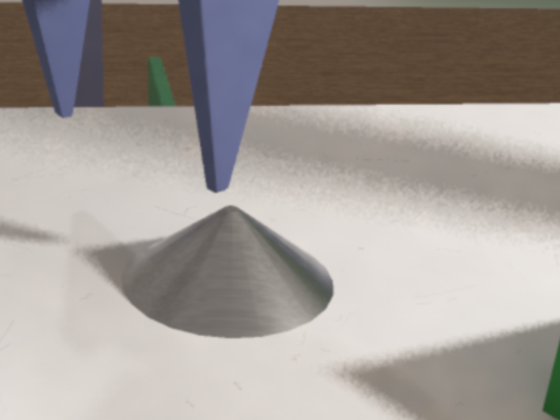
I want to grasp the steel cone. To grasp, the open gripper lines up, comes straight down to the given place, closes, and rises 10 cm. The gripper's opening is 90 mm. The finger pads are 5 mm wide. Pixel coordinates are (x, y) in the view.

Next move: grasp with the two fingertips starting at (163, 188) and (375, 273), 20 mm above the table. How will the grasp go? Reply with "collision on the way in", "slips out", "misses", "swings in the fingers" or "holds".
slips out
